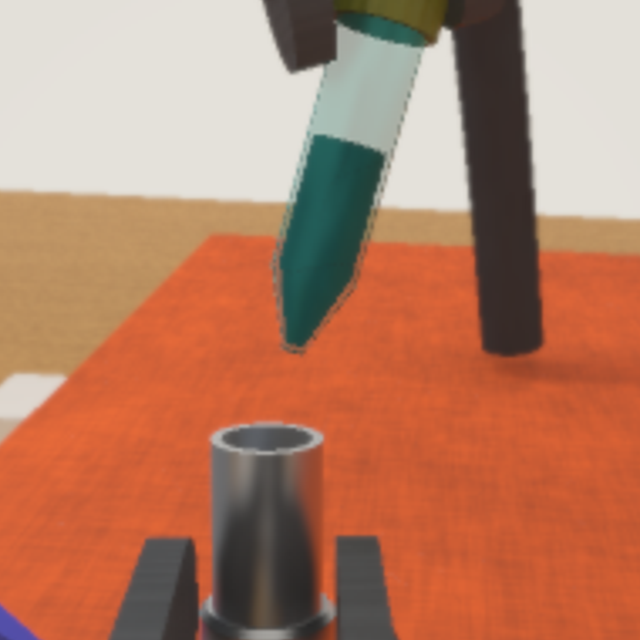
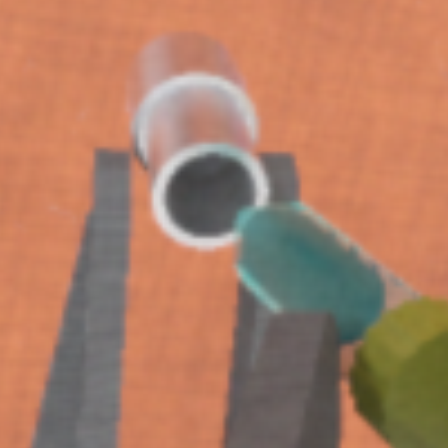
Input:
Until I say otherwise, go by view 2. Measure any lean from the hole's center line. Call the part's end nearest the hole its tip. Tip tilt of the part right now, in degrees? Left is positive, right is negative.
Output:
+15°
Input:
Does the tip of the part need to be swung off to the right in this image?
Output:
Yes.
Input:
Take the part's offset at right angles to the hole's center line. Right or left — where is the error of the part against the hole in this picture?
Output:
Right
